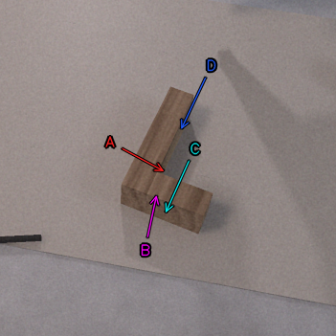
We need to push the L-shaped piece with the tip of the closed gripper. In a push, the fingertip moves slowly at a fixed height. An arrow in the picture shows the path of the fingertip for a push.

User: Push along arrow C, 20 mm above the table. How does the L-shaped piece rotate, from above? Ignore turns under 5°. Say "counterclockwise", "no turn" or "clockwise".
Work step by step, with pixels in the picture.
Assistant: The push goes from (188, 160) to (166, 211).
In the picture, it goes mostly down.
The center of mass is at (163, 164).
The push's line passes right of the center of mass.
Pushing down, right of the center of mass, turns it clockwise.
Answer: clockwise
